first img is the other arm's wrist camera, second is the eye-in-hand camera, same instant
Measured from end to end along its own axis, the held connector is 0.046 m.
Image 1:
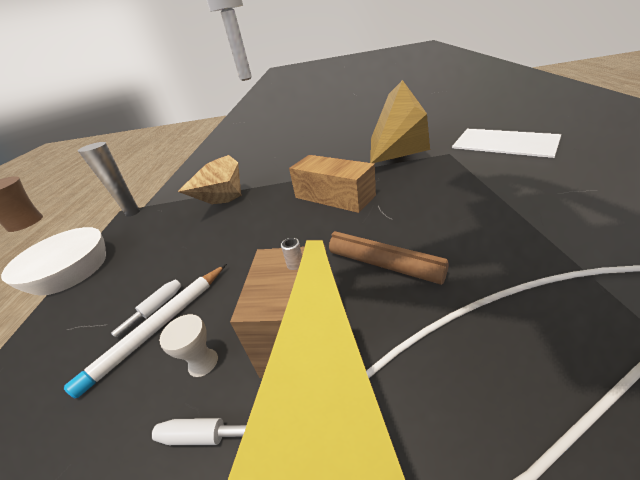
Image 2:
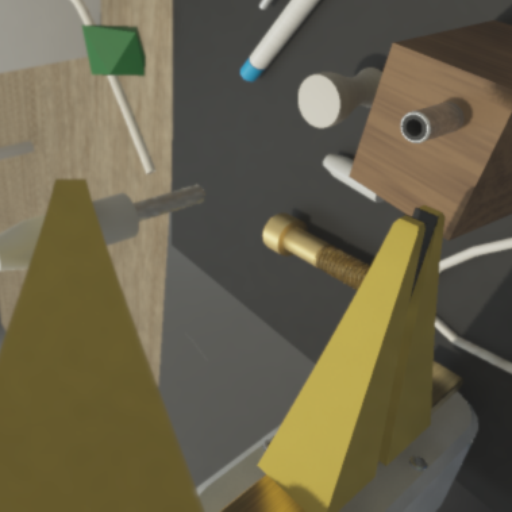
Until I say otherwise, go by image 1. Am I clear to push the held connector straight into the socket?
Yes. It's lined up and straight, so push it straight in.
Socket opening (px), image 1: (289, 242)
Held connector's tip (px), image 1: (246, 79)
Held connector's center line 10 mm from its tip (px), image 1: (236, 42)
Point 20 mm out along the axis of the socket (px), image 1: (279, 204)
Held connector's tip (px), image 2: (201, 192)
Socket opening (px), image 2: (414, 127)
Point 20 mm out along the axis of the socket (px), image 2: (357, 145)
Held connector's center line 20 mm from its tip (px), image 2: (118, 217)
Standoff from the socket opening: 66 mm
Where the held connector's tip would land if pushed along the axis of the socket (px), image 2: (413, 127)
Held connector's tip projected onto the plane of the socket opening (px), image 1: (289, 242)
